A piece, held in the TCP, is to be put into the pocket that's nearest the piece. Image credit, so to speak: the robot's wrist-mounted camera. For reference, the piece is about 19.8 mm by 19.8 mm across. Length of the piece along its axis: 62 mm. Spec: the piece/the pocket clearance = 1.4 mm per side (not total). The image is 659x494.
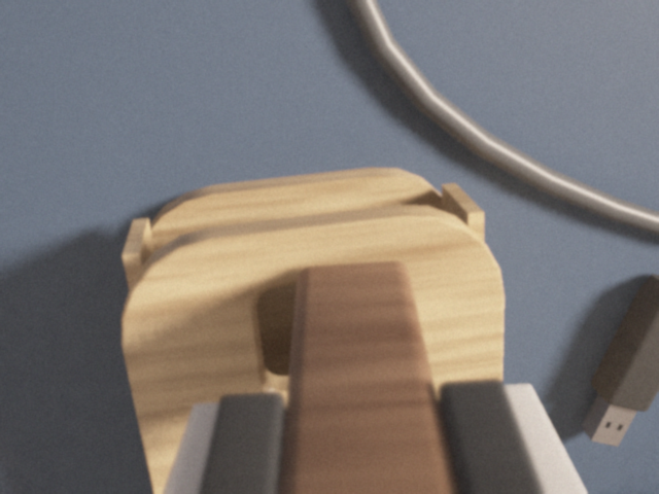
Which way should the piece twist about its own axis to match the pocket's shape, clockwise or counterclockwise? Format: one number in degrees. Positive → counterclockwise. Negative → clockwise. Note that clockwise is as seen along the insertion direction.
0.0
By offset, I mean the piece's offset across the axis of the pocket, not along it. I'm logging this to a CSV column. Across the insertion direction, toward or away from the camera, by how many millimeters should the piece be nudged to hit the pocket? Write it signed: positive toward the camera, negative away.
-4.8
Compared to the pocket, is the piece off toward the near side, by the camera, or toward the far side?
Toward the near side, 4.8 mm.
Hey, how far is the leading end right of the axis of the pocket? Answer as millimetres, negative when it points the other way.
7.5
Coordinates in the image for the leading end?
(355, 312)
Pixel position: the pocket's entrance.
(321, 338)
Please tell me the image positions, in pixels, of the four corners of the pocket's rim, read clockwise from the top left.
(254, 292), (377, 276), (382, 381), (267, 397)
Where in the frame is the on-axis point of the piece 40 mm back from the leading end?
(365, 459)
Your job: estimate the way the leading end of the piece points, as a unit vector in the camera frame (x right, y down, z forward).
[0.00, -0.40, 0.92]
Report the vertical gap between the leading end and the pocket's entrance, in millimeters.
2.9 mm
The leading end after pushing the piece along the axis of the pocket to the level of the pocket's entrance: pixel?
(352, 305)
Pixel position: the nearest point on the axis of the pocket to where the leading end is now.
(323, 346)
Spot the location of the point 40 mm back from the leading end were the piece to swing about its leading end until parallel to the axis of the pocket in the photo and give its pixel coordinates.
(406, 451)
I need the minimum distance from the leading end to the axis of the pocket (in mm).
8.9 mm
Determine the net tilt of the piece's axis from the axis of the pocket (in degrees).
8.0°
